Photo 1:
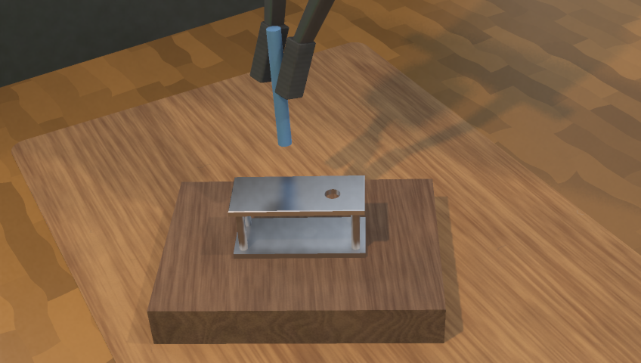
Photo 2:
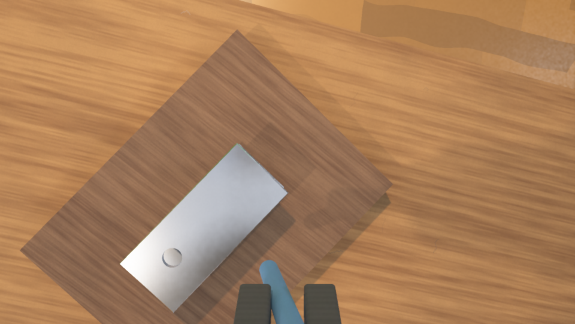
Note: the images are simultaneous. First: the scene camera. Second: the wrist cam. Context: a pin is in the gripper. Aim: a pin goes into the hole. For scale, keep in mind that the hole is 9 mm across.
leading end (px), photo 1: [285, 143]
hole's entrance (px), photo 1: [332, 193]
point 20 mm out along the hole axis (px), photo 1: [331, 165]
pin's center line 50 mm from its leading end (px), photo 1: [277, 65]
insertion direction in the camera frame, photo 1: [0.04, 0.81, 0.59]
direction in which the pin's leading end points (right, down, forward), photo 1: [0.07, 0.86, 0.51]
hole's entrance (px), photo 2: [172, 257]
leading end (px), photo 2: [268, 269]
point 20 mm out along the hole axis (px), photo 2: [163, 270]
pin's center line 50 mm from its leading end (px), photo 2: [287, 318]
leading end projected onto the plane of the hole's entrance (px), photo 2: [267, 261]
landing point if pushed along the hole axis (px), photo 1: [286, 161]

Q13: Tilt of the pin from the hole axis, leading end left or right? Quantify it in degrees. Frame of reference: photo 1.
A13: right, 1 deg

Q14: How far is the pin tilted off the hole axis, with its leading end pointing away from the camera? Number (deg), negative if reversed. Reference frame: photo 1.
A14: -5

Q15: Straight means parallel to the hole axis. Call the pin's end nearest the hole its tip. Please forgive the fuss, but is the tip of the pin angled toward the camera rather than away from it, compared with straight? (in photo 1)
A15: Yes

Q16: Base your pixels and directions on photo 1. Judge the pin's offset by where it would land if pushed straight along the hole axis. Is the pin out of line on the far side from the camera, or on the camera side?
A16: On the far side from the camera, 35.3 mm.

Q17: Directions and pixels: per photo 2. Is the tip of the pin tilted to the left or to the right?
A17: The tip is tilted to the left.

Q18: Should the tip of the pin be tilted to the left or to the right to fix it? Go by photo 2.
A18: The tip should be tilted to the right.
